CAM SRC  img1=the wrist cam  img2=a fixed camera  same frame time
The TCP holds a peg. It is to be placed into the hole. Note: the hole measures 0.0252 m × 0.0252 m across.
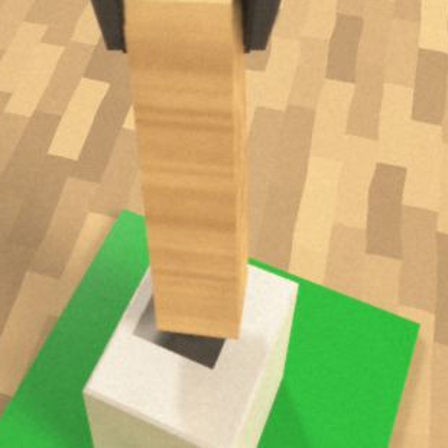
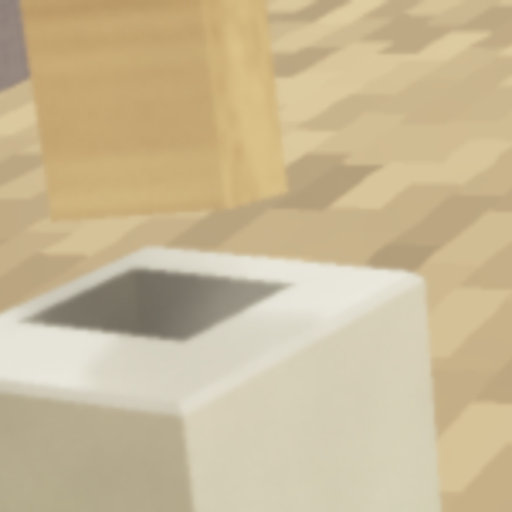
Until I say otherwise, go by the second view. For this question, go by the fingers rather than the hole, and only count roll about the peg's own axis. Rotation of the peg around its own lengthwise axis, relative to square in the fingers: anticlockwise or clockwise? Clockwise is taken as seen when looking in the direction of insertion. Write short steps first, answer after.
Across its lower end, its midline runs from (88, 212) to (258, 200)
Square in the fingers, that would run from (83, 213) to (262, 198)
So it's rolled about 10° clockwise
Answer: clockwise

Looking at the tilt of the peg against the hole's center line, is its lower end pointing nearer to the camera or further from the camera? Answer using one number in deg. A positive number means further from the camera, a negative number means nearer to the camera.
-10

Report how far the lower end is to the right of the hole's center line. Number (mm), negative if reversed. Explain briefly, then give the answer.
Lower end at (172, 206), hole at (157, 302)
Gap along the axis ≈ 12.8 mm
Pushed straight in, it lands at (184, 308)
Its miss has a component of 25.9 px to the right
Scale that way ≈ 8.07 px/mm
Offset = 25.9 / 8.07 = 3.2 mm
Answer: 3.2

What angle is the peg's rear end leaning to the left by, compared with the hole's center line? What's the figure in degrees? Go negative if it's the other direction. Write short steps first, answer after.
Lower end at (172, 206)
20 mm back along its center line: (150, 35)
If it were straight, that would be at (152, 38)
The difference has a component of 1.3 px to the left
At about 8.51 px/mm, that's 1.3 / 8.51 = 0.2 mm
Its rear end leans asin(0.2 / 20) = 1° that way, so its lower end points to the right
Answer: 1

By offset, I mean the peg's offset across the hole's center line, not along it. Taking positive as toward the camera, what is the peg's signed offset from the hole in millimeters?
+3.7 mm

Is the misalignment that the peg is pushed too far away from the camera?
No

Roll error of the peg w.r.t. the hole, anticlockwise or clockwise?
anticlockwise
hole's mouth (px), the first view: (189, 313)
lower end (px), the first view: (203, 300)
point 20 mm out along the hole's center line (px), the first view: (189, 278)
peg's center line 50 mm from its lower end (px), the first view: (196, 168)
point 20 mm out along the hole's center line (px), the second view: (138, 142)
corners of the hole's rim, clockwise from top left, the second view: (15, 322), (133, 267), (296, 283), (184, 342)
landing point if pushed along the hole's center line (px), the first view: (203, 323)
